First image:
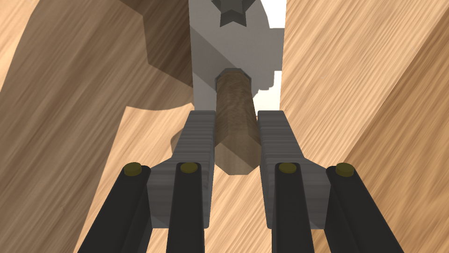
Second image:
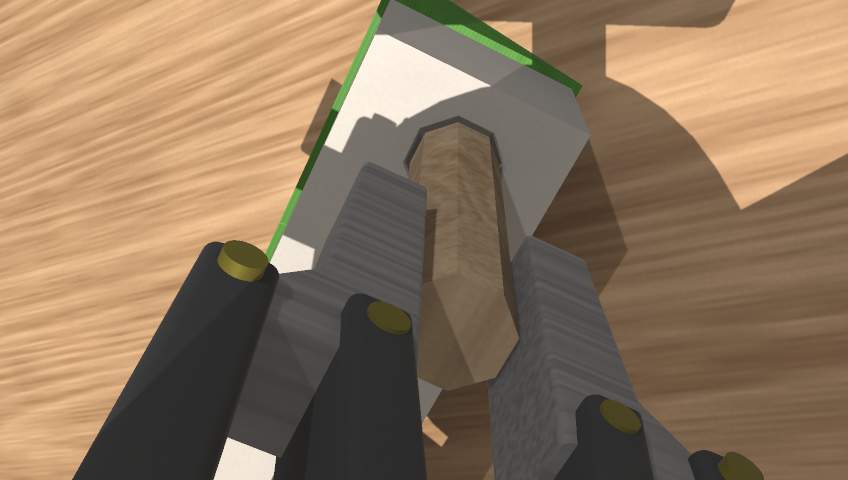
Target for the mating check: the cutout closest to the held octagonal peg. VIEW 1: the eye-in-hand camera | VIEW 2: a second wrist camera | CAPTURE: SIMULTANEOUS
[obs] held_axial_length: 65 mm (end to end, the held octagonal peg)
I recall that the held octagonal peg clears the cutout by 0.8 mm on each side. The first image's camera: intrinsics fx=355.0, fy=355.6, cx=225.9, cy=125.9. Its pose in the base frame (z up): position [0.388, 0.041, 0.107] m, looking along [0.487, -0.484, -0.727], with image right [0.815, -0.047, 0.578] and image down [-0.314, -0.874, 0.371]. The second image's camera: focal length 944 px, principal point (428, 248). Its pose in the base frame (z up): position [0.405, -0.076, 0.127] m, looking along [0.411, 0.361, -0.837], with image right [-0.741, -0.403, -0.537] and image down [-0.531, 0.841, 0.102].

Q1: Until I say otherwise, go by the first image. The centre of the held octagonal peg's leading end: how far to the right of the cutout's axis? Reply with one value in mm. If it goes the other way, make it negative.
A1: 0
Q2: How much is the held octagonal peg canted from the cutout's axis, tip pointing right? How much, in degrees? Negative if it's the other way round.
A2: 0
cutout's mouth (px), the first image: (233, 85)
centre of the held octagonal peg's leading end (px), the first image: (233, 86)
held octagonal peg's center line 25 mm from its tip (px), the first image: (234, 106)
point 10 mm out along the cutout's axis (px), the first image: (233, 93)
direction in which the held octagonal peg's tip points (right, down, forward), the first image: [-0.01, -0.46, 0.89]
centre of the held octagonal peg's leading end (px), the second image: (454, 165)
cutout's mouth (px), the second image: (454, 165)
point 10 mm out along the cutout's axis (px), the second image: (454, 184)
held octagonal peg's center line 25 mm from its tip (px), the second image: (454, 215)
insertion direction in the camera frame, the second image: [0.03, -0.41, 0.91]
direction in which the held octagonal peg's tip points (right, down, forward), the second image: [0.03, -0.41, 0.91]
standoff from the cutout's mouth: 0 mm
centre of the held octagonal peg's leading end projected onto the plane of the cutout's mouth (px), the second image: (454, 165)
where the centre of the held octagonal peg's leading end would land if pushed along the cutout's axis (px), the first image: (233, 85)
